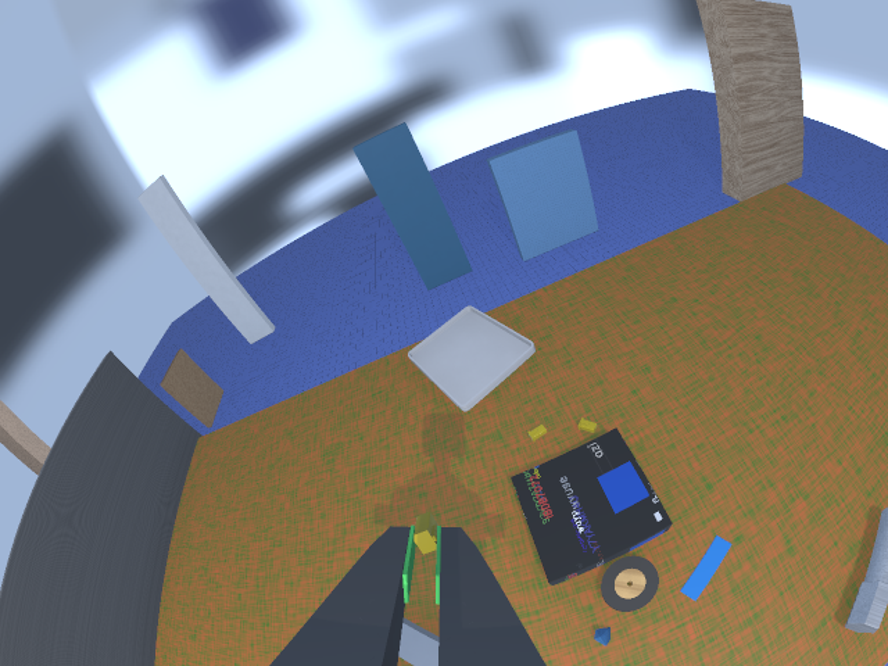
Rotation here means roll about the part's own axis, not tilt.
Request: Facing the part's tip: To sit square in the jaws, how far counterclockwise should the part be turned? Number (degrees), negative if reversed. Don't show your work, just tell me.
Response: 27
